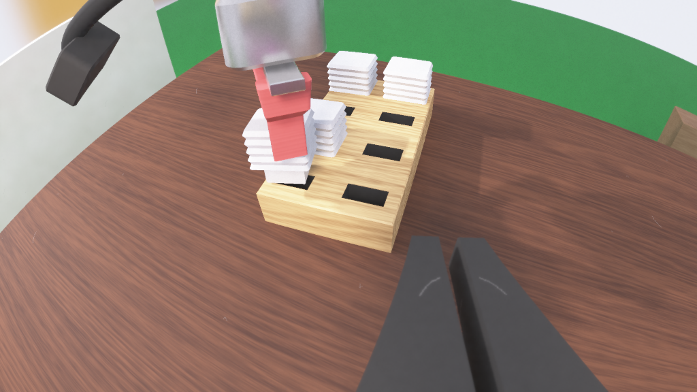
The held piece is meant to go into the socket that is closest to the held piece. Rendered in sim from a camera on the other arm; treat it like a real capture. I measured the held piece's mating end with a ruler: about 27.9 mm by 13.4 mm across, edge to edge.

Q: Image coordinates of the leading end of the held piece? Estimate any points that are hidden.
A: x=288, y=177

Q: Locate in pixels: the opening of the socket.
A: x=292, y=179

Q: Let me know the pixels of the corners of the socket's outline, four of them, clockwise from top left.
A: x=279, y=169, x=315, y=176, x=307, y=190, x=270, y=182

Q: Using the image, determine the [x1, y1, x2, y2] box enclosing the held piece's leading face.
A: [267, 171, 308, 183]

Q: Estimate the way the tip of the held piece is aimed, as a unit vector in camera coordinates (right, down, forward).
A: [0.03, 0.77, 0.64]

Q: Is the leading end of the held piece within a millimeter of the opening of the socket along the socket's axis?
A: yes

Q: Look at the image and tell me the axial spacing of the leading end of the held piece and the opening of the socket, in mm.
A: 0.8 mm

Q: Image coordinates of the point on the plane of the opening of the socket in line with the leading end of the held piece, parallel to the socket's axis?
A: x=288, y=178

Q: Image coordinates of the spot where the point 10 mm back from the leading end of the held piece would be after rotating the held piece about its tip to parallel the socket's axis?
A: x=285, y=167

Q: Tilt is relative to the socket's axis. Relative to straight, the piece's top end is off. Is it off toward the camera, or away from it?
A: away

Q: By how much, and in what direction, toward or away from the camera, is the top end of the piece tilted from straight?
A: 6° away from the camera

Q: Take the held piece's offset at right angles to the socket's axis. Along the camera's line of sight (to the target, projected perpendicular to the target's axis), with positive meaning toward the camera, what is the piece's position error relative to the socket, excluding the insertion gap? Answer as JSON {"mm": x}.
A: {"mm": -1.7}

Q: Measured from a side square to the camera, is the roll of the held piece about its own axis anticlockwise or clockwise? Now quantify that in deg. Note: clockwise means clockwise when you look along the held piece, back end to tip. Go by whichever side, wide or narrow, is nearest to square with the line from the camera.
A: clockwise, 20°

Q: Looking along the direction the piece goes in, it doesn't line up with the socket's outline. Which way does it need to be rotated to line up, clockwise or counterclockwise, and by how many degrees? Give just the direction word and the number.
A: clockwise 13

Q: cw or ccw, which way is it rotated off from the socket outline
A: ccw

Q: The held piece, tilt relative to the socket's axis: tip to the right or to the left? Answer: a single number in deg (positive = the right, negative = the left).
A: -2

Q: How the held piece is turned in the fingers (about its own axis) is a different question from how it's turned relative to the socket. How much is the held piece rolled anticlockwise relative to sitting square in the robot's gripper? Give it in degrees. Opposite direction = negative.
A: -24
